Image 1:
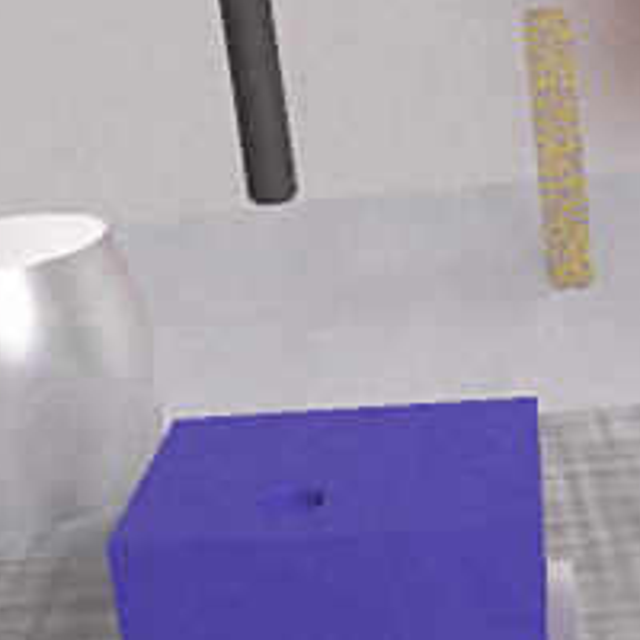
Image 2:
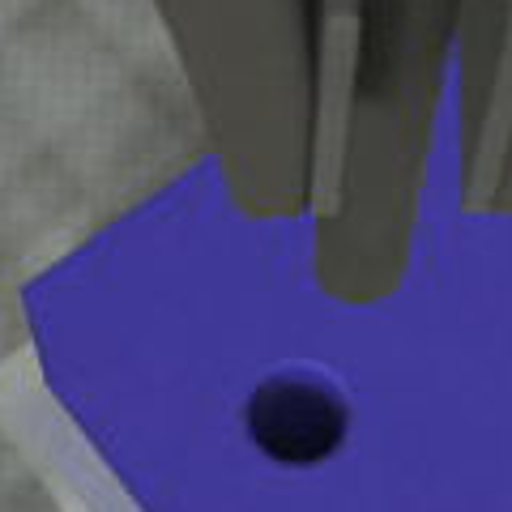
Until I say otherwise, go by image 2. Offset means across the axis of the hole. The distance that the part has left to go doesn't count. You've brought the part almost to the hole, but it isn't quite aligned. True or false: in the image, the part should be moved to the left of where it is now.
True
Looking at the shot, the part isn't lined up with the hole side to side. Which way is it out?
Right
